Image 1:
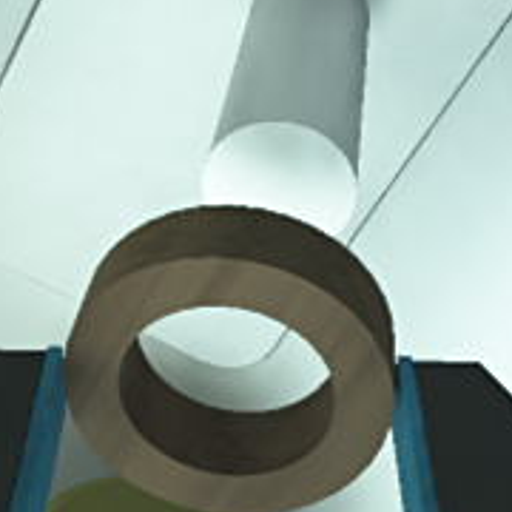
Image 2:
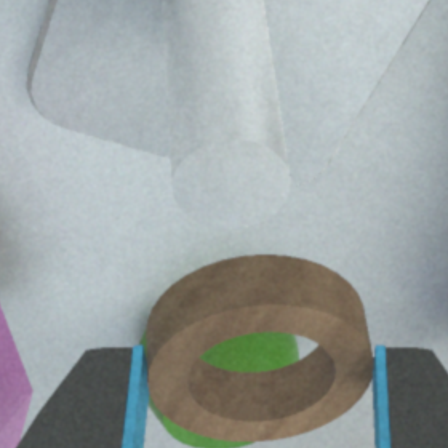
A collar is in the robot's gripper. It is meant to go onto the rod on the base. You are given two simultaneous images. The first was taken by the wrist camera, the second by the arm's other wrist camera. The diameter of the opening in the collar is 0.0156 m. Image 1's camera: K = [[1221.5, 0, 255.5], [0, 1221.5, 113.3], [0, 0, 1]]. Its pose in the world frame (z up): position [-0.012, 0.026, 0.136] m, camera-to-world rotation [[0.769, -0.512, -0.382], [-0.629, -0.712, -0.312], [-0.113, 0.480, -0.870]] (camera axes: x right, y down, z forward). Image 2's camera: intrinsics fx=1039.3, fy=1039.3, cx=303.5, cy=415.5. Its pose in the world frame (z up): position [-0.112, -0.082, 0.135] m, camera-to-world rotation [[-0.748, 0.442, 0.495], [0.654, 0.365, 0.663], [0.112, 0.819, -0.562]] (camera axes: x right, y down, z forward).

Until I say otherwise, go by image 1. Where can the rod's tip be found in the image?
(278, 189)
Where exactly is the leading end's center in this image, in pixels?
(237, 333)
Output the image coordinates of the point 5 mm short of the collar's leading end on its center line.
(229, 377)
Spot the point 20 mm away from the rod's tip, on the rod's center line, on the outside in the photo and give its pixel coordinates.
(254, 327)
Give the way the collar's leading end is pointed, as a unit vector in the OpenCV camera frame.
[0.11, -0.48, 0.87]
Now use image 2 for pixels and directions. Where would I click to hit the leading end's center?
(256, 328)
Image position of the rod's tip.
(231, 186)
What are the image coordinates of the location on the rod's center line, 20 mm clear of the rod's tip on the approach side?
(245, 313)
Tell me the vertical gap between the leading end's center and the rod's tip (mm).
22 mm
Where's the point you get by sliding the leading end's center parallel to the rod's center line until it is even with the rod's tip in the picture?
(240, 189)
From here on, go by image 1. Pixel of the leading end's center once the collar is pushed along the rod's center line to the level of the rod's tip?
(267, 182)
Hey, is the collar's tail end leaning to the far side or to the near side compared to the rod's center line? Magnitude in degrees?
0°
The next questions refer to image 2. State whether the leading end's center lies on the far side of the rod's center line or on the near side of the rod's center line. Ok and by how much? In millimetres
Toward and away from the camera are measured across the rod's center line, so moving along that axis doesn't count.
far side, 1 mm
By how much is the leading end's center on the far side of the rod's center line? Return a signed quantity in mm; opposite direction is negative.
1
